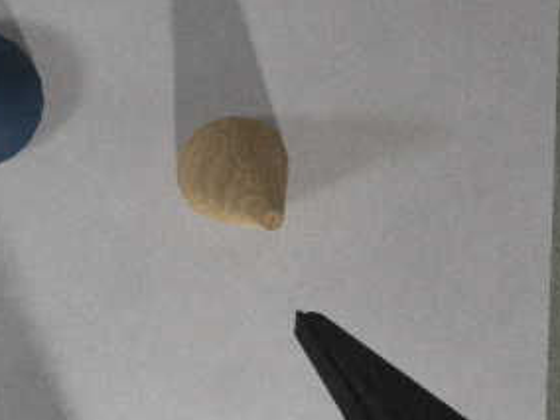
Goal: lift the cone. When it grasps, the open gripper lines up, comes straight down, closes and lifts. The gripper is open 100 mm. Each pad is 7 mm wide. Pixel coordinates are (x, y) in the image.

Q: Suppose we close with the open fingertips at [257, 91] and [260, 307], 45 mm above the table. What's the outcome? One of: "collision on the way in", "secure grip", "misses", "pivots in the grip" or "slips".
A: secure grip
